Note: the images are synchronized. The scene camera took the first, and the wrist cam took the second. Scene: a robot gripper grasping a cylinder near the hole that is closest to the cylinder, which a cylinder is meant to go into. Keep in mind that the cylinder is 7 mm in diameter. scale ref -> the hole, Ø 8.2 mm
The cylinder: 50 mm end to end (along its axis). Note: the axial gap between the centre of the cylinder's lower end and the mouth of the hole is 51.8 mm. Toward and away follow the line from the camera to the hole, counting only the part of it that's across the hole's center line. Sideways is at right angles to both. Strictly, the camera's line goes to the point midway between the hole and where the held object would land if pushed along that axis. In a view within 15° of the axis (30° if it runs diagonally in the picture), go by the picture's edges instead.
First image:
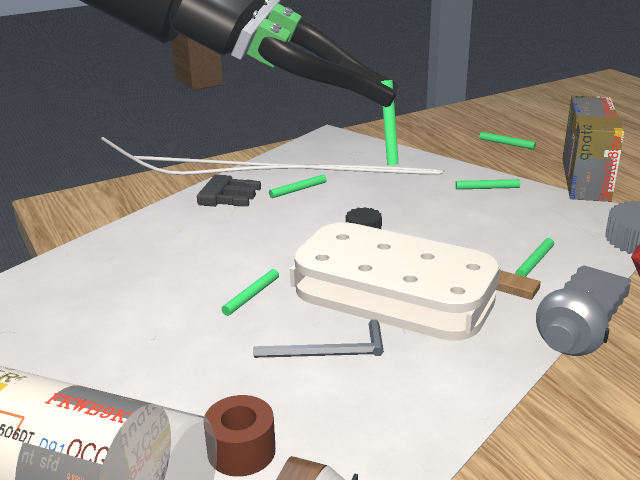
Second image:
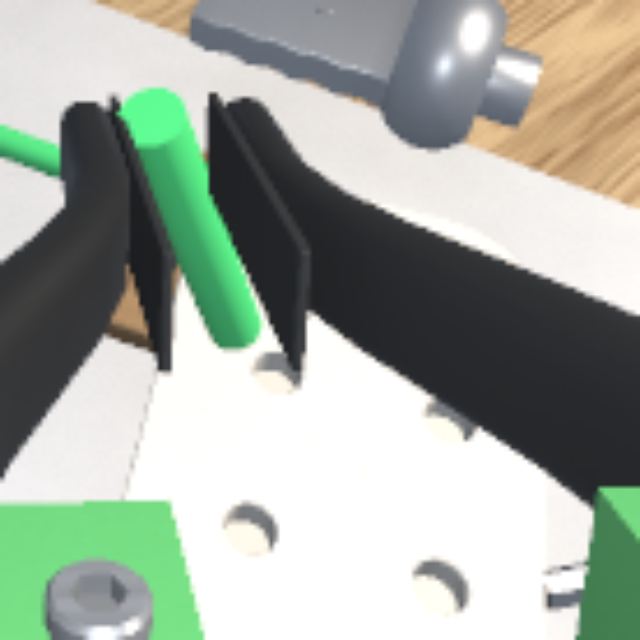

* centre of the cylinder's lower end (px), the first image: (392, 164)
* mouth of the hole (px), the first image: (384, 246)
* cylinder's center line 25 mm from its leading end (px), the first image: (389, 123)
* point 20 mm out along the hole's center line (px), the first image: (384, 217)
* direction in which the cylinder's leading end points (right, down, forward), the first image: [0.09, 0.98, 0.17]
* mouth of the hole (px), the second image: (249, 528)
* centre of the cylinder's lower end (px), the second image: (234, 325)
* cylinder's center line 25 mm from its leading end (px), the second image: (198, 235)
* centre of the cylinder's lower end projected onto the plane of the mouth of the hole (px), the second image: (189, 507)
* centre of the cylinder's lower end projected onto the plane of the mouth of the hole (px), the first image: (390, 239)

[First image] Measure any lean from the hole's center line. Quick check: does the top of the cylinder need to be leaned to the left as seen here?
No.

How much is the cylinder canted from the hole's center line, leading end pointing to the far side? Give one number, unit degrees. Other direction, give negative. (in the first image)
-19

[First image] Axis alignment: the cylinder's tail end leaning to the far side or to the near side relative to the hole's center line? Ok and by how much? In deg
19 deg to the far side

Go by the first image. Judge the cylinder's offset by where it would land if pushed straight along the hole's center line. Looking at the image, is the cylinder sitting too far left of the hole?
No

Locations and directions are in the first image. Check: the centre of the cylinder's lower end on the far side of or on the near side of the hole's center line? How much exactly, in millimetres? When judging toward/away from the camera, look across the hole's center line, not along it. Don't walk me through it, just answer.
8.8 mm to the far side

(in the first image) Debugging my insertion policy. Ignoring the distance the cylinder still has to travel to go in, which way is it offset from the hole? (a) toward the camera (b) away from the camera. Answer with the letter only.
b
